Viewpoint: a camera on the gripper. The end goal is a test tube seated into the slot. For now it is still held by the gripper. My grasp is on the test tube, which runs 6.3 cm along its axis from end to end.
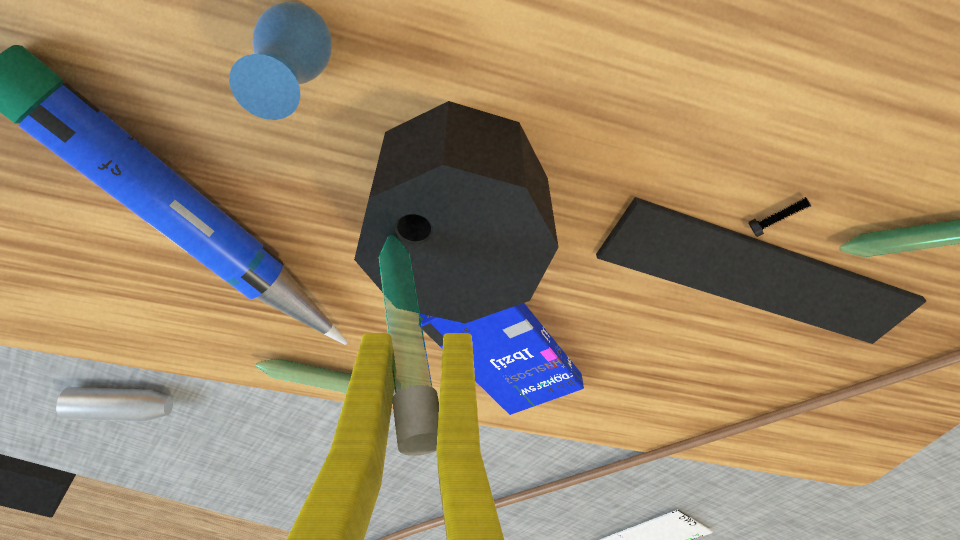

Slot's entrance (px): (414, 229)
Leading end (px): (391, 237)
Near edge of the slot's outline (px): (416, 216)
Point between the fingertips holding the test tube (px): (419, 355)
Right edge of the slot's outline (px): (430, 232)
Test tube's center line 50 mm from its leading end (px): (414, 391)
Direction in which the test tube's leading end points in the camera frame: [-0.20, -0.74, 0.64]
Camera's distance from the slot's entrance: 16.5 cm

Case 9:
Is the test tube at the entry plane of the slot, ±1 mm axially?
Yes
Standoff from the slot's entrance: 0 mm
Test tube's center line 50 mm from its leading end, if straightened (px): (365, 380)
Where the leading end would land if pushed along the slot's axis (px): (391, 236)

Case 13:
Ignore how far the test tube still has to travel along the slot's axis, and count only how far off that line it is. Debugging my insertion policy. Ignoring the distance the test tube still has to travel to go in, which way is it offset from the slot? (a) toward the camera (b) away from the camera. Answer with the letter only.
b

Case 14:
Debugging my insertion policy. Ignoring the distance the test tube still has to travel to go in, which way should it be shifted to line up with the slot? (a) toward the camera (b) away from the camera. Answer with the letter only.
a

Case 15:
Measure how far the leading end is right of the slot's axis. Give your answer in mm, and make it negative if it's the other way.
-6

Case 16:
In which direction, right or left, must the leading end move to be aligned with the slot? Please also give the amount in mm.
Right, 6 mm

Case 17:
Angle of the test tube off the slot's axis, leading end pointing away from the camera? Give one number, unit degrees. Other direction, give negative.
-4.4

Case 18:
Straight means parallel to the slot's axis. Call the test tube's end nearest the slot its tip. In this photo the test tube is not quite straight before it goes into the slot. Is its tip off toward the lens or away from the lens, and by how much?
Toward the lens, 4.4°

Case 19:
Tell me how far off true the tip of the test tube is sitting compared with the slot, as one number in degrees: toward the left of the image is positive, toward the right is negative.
12.8°

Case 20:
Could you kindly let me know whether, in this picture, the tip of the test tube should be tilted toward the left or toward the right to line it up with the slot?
The tip should be tilted toward the right.
